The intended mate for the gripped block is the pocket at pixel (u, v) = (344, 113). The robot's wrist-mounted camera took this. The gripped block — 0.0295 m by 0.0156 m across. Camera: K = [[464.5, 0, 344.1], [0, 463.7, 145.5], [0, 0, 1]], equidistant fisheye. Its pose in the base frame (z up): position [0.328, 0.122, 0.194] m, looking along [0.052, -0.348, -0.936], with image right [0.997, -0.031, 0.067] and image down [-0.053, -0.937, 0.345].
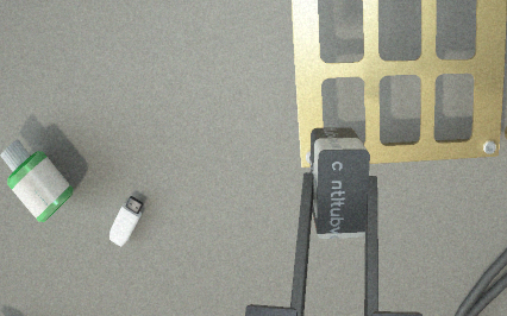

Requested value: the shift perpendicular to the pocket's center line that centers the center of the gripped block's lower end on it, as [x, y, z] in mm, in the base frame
[7.5, 6.9, 0.0]
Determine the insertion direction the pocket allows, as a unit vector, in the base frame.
[0.00, 0.00, -1.00]
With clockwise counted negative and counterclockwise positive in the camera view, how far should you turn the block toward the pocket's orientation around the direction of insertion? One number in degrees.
+4°
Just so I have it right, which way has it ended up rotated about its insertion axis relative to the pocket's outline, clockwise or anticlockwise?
Clockwise
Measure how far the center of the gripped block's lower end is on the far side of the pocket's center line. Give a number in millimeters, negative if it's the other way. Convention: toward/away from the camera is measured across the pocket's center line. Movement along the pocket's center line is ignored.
+6
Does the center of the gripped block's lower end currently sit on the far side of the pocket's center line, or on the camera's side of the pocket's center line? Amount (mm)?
6 mm to the far side
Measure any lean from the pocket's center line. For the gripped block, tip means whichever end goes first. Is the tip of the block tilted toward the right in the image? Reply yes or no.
no
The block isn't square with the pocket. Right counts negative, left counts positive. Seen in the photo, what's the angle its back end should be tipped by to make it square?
6°
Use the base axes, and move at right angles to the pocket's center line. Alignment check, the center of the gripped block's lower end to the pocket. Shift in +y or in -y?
+y
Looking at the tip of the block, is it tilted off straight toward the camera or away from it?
Away
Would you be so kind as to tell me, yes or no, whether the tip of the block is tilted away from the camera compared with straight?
Yes
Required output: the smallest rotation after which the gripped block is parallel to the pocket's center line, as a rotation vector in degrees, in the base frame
[3, -5, 0]
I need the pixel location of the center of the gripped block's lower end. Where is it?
(331, 167)
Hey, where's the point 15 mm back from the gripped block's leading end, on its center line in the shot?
(337, 183)
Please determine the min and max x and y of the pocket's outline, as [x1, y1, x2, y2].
[320, 76, 366, 149]
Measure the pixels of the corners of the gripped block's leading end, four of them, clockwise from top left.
(310, 127), (355, 127), (351, 204), (309, 205)
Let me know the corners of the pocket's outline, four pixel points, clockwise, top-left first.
(320, 78), (364, 76), (366, 147), (324, 149)
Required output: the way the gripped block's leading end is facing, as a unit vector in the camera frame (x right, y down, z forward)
[-0.16, -0.30, 0.94]
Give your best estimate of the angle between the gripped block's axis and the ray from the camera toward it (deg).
21
